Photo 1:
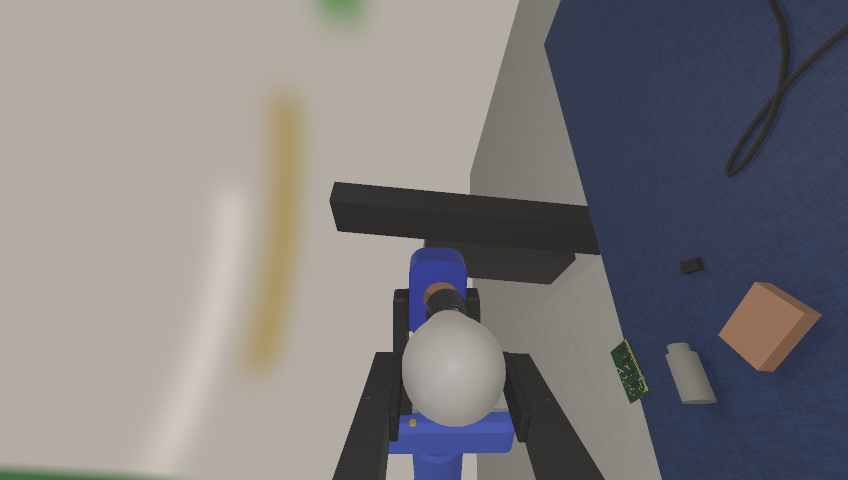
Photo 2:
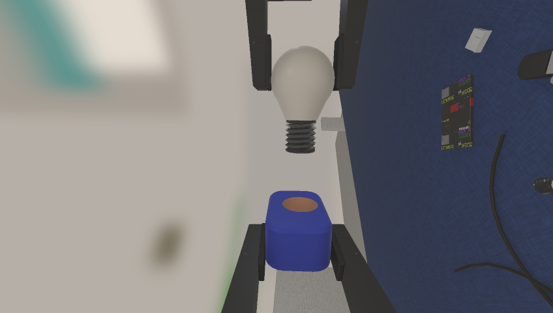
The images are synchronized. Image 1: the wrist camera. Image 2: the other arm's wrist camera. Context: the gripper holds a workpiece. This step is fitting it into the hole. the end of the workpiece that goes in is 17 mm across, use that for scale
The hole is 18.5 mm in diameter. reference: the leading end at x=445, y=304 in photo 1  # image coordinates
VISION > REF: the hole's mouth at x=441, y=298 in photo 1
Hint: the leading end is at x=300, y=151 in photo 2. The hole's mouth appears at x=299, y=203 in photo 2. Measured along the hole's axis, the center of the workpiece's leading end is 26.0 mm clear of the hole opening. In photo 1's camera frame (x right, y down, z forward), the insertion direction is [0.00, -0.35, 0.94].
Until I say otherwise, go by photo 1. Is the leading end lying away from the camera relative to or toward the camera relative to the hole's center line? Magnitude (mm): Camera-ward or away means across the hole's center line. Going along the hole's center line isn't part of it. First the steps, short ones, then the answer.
Photo 1: leading end at x=445, y=304, hole at x=441, y=298
Photo 2: leading end at x=300, y=151, hole at x=299, y=203
Let g be the gap along the axis, d the offset away from photo 1's camera, and s the offset to the right in photo 1
s ≈ 1.7 mm
In photo 1 it looks 2.9 mm out along the axis: 0.51 g + 0.86 d - 0.01 s = 2.9
In photo 2 it looks 28.7 mm out along the axis: 0.91 g - 0.4 d + 0.09 s = 28.7
Solving: g = 26.1 mm, d = -12.1 mm
=> Toward, 12.1 mm

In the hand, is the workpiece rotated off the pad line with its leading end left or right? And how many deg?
0 degrees

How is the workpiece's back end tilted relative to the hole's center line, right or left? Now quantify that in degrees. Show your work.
Leading end at x=445, y=304
50 mm back along its center line: x=456, y=401
If it were straight, that would be at x=456, y=401
The difference has a component of 0.0 px right
At about 3.58 px/mm, that's 0.0 / 3.58 = 0.0 mm
Its back end leans asin(0.0 / 50) = 0° that way
=> 0 degrees

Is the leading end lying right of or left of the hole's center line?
Right
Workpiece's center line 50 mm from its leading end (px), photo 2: x=303, y=54
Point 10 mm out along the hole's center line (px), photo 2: x=300, y=185
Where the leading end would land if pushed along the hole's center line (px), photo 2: x=298, y=195
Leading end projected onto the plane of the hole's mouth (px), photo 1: x=442, y=277

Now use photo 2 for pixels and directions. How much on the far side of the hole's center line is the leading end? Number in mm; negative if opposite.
12.1

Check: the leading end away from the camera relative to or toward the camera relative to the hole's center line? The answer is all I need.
Away
